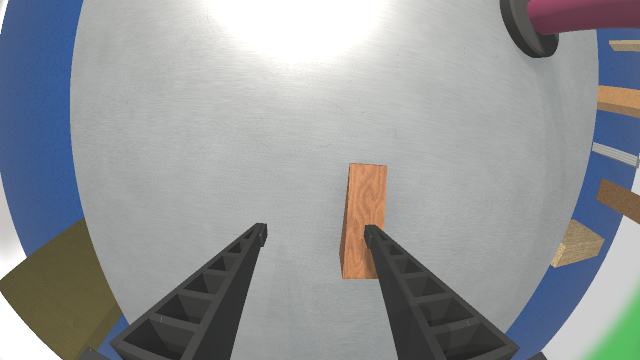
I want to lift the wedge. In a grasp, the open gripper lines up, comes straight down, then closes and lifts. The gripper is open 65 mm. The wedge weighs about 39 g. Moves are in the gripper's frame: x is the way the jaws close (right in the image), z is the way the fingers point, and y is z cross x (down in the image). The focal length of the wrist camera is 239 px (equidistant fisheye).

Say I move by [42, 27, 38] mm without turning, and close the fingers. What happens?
It's held firmly, and lifts cleanly.

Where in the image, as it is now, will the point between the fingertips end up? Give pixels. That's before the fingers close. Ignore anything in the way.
[363, 235]

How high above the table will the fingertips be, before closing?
21 mm
